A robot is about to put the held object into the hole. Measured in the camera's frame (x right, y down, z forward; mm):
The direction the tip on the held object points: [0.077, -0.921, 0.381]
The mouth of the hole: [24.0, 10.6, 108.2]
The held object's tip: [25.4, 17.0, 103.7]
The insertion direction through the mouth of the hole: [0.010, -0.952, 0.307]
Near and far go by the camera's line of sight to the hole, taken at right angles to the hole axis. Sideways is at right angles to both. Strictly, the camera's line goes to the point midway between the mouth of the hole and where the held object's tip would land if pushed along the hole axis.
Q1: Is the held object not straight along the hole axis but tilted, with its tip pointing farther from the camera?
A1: Yes

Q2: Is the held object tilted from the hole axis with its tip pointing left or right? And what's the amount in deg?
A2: Right, 3 degrees

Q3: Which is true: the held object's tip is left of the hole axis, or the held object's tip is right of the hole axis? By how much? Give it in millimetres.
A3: Right, 2.0 mm

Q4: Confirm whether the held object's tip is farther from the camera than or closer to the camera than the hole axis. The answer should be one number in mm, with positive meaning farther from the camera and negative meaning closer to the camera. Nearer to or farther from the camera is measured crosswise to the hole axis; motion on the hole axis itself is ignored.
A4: -1.9
